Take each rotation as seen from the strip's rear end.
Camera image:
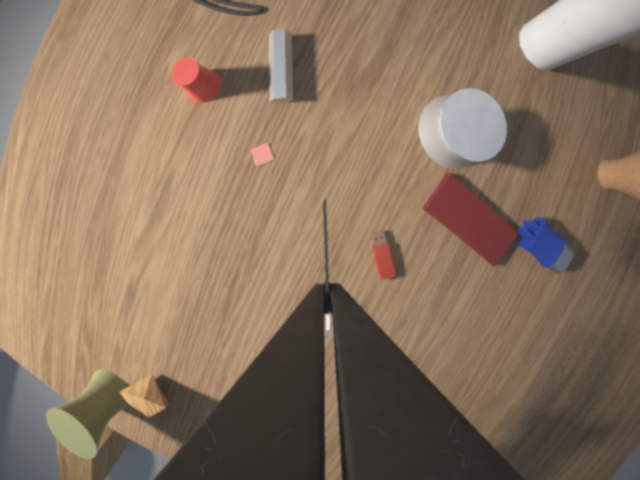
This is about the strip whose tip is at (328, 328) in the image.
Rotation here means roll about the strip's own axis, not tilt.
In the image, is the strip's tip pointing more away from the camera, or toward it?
Away
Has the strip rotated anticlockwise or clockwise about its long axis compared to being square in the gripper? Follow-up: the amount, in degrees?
2 degrees clockwise
